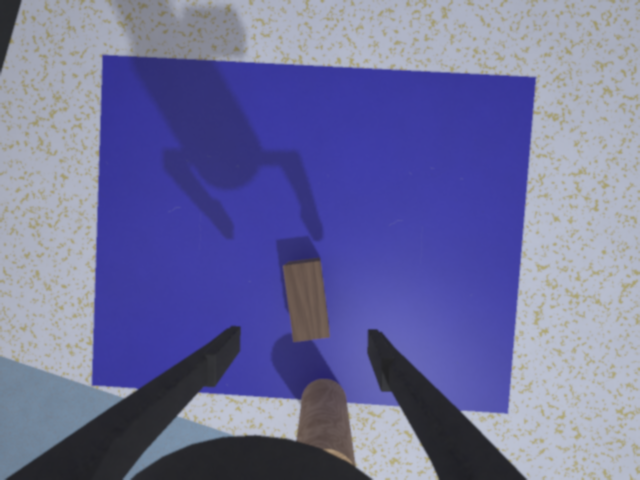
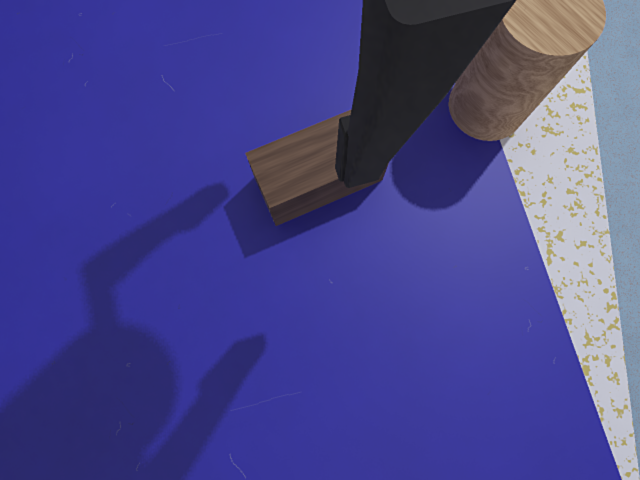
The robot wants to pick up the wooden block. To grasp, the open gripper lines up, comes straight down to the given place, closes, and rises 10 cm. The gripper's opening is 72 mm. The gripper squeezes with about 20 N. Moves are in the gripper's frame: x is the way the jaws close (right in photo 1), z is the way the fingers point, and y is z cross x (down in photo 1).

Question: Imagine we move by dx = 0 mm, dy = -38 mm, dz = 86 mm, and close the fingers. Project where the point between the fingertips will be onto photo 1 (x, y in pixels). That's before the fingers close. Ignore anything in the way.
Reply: (311, 258)

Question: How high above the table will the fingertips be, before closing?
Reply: 11 mm

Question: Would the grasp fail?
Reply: No.
